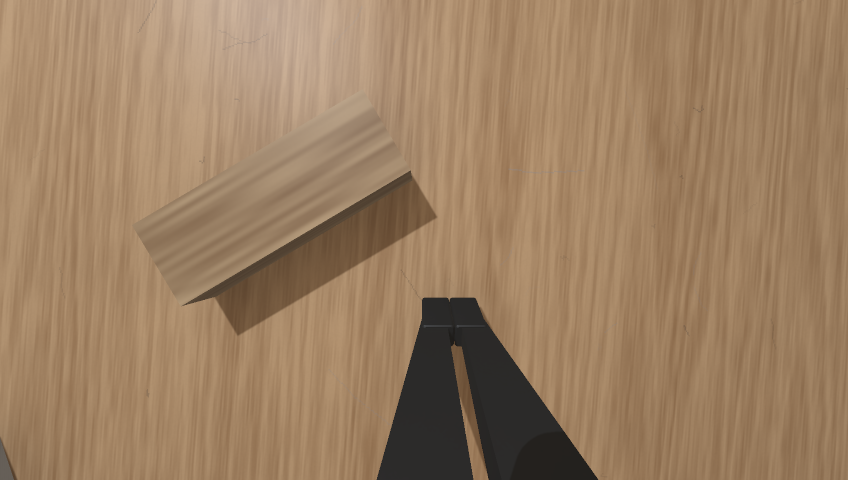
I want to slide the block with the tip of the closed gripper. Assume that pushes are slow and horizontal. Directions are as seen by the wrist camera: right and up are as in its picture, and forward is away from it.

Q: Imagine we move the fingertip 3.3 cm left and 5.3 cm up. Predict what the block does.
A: It slides, and turns counterclockwise by about 25° (seen from above).

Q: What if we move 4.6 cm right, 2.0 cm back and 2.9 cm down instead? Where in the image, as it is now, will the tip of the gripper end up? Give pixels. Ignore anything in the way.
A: (609, 419)

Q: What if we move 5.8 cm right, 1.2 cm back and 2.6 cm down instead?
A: (631, 393)

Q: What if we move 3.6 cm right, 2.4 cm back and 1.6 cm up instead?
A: (583, 268)

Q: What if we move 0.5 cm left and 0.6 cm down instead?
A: (434, 323)
